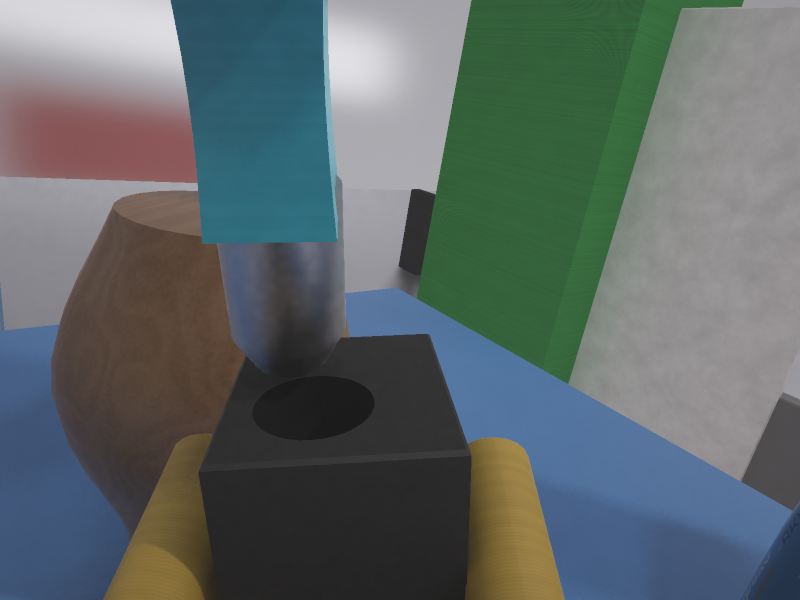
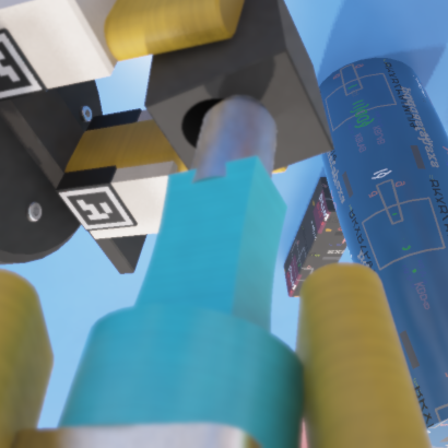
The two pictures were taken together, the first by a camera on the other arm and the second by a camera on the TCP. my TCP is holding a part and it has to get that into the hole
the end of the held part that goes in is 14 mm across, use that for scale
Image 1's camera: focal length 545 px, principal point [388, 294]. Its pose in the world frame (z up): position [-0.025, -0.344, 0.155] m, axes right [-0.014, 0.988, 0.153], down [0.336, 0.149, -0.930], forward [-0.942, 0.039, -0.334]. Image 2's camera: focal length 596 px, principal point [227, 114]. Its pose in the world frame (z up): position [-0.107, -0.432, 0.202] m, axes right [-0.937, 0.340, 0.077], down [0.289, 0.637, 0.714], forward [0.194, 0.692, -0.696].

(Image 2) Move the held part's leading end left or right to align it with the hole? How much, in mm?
5 mm left
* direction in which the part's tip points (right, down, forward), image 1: [-0.02, 0.86, 0.51]
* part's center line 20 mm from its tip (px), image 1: [278, 206]

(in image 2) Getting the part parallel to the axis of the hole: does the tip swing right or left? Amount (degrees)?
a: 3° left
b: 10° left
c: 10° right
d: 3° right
b

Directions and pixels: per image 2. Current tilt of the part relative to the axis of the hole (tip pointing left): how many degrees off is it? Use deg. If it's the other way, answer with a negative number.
-10

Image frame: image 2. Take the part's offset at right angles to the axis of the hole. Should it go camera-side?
No.

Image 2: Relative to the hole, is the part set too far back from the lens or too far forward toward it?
Too far forward toward the lens, 6 mm.
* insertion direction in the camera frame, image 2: [-0.02, -0.59, 0.80]
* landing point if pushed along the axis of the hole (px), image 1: [293, 377]
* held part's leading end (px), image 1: [291, 353]
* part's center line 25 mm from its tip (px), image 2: [223, 216]
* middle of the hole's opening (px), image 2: [216, 127]

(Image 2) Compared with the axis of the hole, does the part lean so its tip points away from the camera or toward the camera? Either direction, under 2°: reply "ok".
toward
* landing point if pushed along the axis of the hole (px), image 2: [242, 103]
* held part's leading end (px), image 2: [242, 113]
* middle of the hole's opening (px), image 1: [314, 404]
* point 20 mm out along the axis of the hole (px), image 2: [216, 196]

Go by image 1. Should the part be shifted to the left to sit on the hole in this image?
No
